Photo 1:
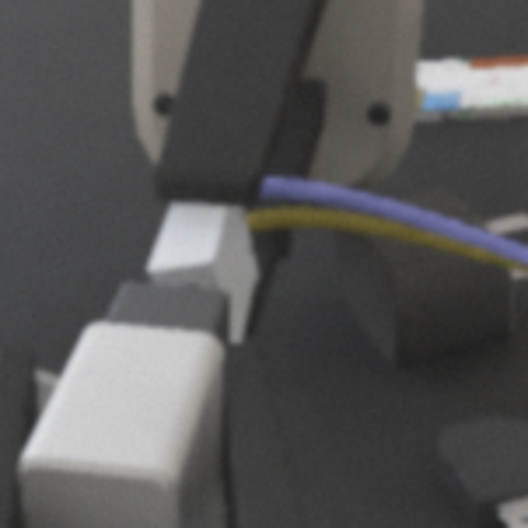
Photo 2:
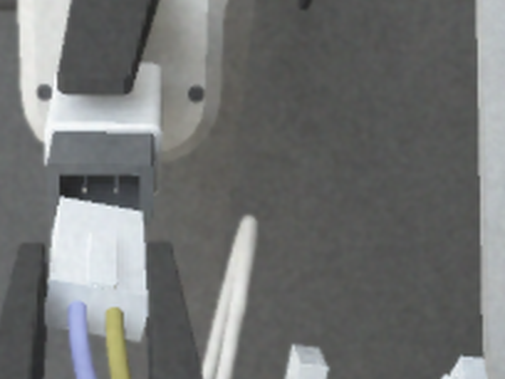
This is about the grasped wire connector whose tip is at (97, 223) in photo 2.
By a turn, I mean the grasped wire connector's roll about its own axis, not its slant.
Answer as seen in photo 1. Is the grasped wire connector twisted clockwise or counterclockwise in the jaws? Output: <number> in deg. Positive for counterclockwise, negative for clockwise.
13
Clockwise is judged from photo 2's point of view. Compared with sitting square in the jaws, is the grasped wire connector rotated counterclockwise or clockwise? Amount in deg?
clockwise, 13°
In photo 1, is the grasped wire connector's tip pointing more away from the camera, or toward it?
toward
